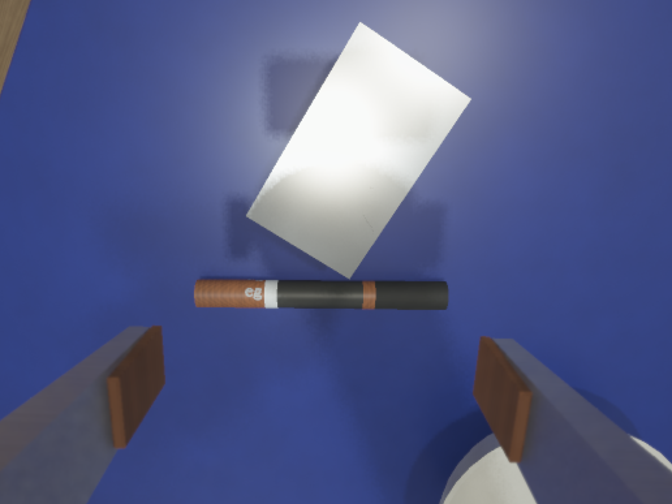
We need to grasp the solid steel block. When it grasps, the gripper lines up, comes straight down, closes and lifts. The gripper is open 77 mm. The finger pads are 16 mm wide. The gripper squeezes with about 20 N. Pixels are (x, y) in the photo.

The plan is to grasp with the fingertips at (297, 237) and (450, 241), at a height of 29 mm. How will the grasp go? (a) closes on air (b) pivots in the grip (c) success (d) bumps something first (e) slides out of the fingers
d
